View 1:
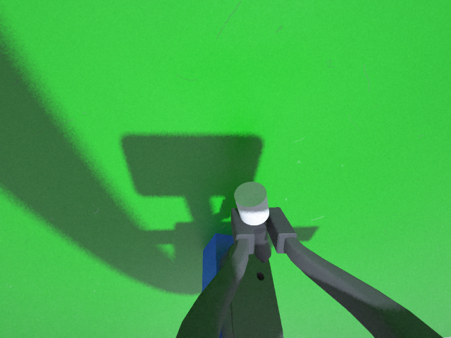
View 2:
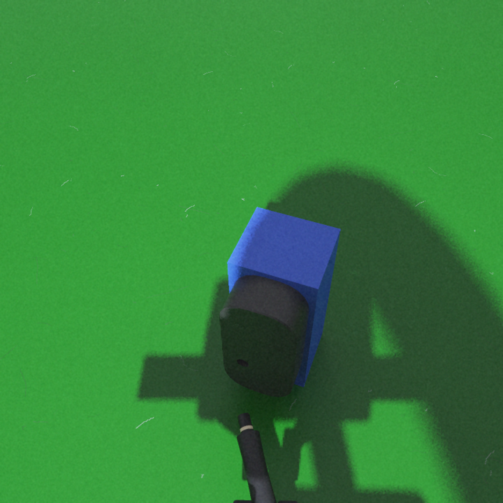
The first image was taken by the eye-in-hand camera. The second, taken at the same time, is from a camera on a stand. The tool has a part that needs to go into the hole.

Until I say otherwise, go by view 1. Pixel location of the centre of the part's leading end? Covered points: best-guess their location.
(264, 258)
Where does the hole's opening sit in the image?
(260, 276)
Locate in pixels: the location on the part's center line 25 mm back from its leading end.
(259, 234)
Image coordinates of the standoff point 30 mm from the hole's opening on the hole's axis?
(290, 255)
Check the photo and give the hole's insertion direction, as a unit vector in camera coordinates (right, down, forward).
[-0.35, 0.66, 0.67]
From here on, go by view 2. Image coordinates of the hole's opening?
(242, 363)
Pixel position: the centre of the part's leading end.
(243, 415)
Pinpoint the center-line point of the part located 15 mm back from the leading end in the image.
(253, 457)
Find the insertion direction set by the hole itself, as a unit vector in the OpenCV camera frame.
[0.36, -0.71, 0.61]
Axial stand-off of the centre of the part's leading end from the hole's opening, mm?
18.3 mm
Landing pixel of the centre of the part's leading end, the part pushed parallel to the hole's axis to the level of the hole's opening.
(261, 371)
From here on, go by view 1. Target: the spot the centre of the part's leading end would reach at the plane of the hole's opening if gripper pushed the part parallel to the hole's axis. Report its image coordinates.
(248, 271)
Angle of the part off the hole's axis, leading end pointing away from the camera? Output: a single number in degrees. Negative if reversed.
29
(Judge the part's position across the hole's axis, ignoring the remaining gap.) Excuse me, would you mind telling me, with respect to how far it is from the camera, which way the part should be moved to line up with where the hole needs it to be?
Farther from the camera
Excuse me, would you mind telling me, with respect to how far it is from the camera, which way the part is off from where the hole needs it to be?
Too near the camera
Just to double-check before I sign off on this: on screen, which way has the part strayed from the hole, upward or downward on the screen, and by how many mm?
Upward, 5.8 mm
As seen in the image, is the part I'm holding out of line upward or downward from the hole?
upward
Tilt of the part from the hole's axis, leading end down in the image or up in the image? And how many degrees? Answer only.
20 degrees down
